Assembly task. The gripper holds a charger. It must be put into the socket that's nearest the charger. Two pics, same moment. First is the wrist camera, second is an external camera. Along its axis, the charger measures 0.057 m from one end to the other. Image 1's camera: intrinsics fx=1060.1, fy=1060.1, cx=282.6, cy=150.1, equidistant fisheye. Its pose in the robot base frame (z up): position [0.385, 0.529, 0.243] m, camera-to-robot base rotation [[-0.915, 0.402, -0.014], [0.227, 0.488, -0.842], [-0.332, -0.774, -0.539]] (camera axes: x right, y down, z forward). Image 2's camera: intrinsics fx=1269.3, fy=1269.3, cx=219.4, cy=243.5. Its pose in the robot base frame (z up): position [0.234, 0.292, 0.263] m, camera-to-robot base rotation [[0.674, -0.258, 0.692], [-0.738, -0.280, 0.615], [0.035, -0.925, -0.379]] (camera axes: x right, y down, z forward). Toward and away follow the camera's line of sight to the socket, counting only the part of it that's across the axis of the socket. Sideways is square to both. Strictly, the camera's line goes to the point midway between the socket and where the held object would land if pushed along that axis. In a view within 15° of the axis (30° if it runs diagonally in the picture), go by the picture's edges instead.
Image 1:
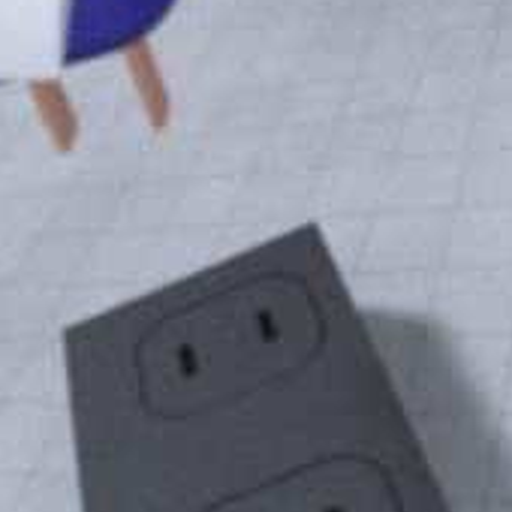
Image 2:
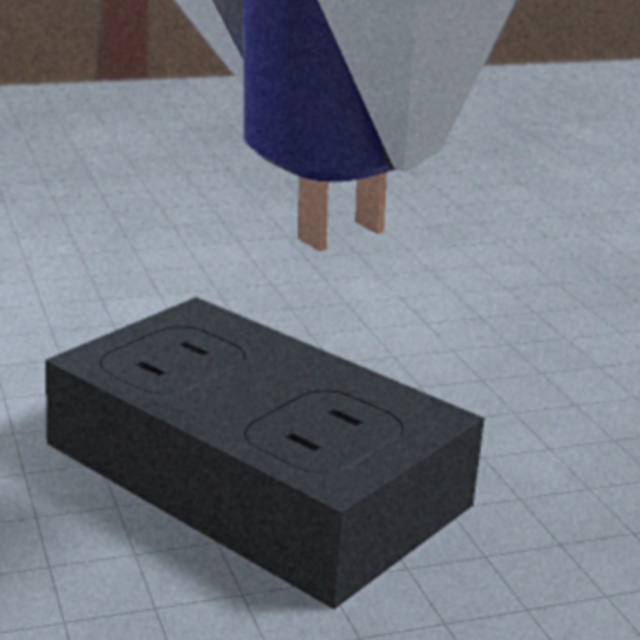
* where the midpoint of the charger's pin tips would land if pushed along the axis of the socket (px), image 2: (326,431)
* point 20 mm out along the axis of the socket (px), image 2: (331,332)

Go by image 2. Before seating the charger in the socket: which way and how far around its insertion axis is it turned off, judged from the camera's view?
clockwise 14°

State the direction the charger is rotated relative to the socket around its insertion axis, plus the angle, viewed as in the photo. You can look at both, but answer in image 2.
clockwise, 14°
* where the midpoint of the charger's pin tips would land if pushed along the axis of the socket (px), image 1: (228,338)
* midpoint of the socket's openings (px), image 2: (324,429)
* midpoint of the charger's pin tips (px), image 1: (116,129)
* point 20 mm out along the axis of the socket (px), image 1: (173,243)
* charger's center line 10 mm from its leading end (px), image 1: (87,62)

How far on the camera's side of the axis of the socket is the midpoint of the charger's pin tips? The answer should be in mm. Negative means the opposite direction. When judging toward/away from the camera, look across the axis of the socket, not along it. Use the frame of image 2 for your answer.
+1

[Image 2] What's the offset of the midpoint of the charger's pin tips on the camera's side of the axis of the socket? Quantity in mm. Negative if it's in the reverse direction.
+1
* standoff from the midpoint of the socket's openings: 39 mm

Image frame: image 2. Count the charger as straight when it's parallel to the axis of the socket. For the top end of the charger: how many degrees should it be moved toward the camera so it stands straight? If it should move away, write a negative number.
-3°

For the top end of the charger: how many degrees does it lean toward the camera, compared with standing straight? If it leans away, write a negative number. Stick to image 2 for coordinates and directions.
+3°
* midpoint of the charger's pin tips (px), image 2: (340,237)
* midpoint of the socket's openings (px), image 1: (227,342)
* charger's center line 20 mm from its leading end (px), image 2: (344,128)

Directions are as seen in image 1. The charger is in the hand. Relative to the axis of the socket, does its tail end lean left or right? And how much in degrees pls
3° right
